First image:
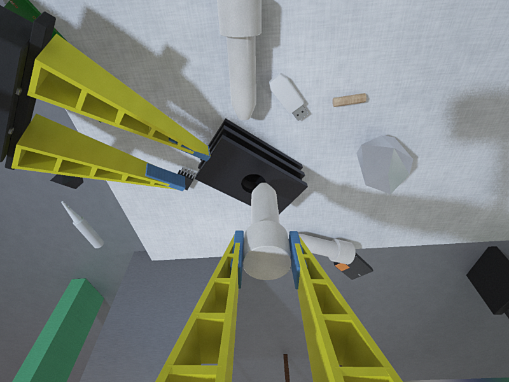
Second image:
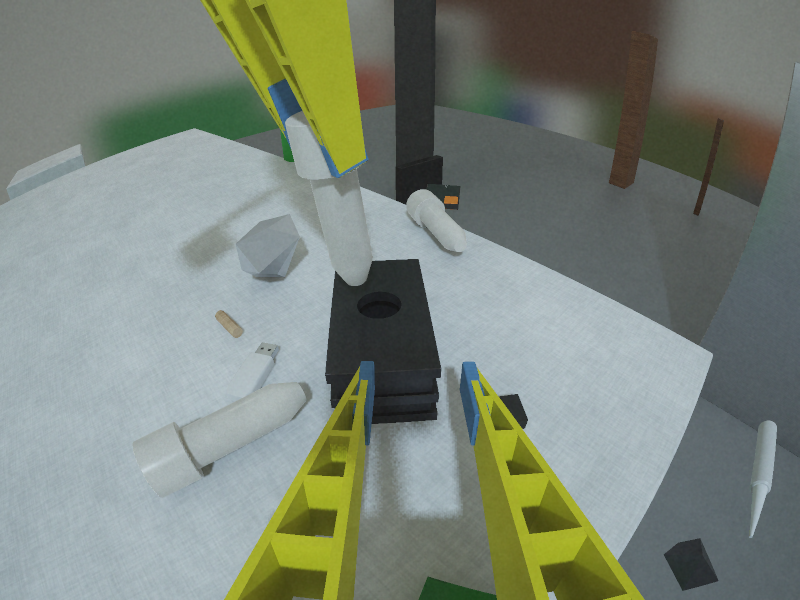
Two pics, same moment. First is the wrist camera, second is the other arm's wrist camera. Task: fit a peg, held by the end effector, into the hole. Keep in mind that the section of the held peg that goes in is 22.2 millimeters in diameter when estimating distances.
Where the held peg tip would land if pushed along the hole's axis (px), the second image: [358, 302]
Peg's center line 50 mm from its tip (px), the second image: [338, 198]
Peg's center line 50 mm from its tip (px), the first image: [265, 221]
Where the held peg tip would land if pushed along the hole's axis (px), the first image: [263, 177]
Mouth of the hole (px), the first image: [253, 184]
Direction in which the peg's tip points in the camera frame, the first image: [0.00, -0.54, 0.84]
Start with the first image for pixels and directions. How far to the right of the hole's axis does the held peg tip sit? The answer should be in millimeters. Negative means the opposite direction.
9
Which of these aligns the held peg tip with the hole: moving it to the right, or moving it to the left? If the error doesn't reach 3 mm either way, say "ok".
Left
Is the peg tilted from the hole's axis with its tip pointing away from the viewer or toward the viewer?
Away
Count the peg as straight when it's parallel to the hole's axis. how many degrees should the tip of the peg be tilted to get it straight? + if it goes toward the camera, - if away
+8°
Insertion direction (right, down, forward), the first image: [-0.01, -0.65, 0.76]
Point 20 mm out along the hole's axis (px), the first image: [253, 197]
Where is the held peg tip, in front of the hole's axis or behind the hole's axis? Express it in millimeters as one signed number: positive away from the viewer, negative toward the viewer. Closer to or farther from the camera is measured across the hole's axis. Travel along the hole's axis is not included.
-8
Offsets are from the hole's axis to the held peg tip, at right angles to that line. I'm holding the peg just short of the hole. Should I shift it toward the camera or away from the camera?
I should shift it away from the camera.
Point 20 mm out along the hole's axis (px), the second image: [377, 274]
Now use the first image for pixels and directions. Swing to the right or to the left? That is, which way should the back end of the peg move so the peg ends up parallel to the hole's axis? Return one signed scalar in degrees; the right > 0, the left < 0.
0
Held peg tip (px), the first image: [263, 187]
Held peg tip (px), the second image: [356, 279]
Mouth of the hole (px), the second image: [379, 304]
